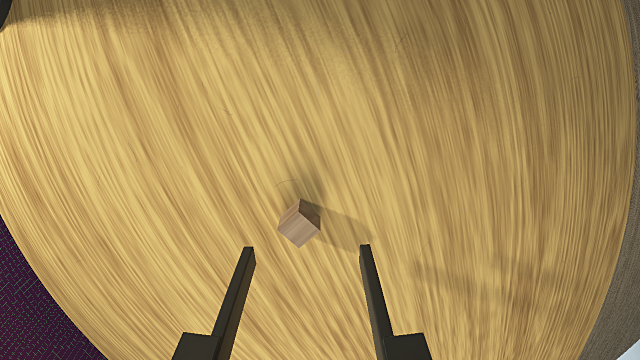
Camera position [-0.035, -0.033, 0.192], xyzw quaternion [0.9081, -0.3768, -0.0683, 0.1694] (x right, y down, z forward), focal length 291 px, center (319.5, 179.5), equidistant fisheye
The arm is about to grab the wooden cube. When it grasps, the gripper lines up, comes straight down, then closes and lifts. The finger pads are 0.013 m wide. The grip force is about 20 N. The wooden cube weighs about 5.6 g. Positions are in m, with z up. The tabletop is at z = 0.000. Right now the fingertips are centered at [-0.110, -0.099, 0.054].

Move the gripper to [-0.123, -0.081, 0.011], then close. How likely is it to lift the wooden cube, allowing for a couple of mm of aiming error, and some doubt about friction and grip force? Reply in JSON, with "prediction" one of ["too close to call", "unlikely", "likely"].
{"prediction": "unlikely"}

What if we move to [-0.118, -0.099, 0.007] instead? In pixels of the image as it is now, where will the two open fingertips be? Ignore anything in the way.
[260, 223] and [343, 221]

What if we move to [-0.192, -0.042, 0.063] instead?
[123, 272] and [198, 280]

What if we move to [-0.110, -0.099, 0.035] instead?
[261, 238] and [355, 236]

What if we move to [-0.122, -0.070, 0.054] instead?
[206, 236] and [309, 236]

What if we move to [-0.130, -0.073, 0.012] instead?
[222, 214] and [306, 213]

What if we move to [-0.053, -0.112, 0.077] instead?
[346, 230] and [465, 223]

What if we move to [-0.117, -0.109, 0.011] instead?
[271, 234] and [354, 232]
